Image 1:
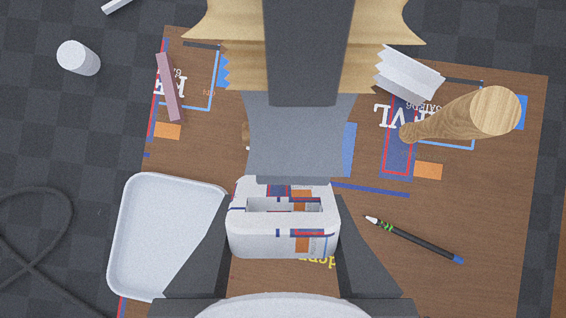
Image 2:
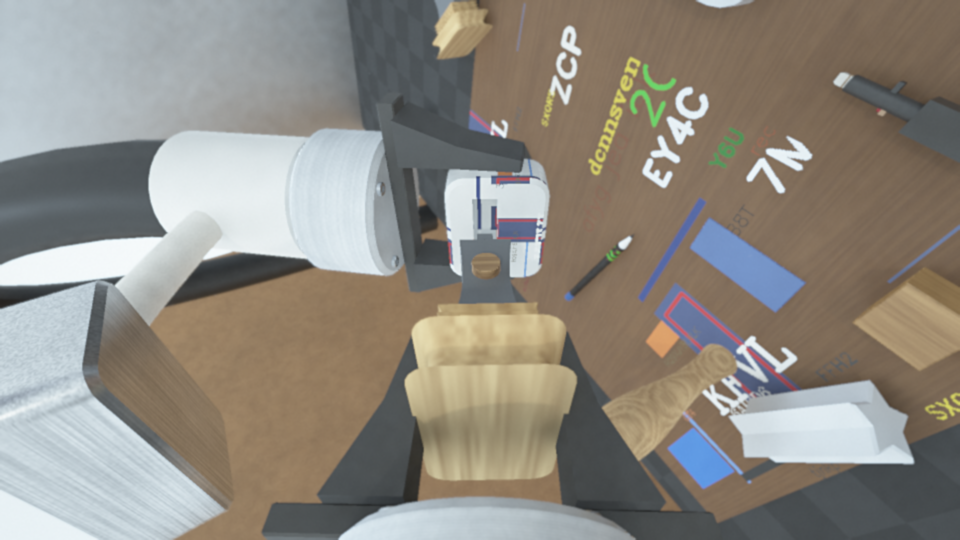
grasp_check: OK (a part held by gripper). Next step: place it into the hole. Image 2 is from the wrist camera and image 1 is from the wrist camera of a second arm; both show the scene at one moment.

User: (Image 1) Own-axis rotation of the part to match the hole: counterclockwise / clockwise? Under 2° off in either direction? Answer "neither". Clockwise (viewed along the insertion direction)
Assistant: neither
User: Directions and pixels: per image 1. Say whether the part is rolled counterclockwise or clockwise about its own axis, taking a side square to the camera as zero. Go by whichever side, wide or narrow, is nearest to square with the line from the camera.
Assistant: Counterclockwise
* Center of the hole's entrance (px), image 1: x=283, y=204
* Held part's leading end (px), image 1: x=292, y=181
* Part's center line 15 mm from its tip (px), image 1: x=294, y=147
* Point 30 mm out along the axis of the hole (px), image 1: x=284, y=140
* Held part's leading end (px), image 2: x=485, y=262
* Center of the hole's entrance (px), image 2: x=485, y=235
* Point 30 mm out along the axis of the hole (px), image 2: x=484, y=290
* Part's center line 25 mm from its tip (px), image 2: x=486, y=315
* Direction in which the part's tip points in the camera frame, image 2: [-0.01, -0.67, 0.74]
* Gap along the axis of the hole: 12 mm
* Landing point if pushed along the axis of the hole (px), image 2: x=485, y=242
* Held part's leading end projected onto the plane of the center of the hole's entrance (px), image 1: x=291, y=204
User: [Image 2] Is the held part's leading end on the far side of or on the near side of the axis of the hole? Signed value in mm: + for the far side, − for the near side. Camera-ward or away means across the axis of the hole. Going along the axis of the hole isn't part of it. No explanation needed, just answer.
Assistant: 3
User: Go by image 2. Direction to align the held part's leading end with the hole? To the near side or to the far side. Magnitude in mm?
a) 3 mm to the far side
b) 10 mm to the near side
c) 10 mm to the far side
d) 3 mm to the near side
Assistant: d
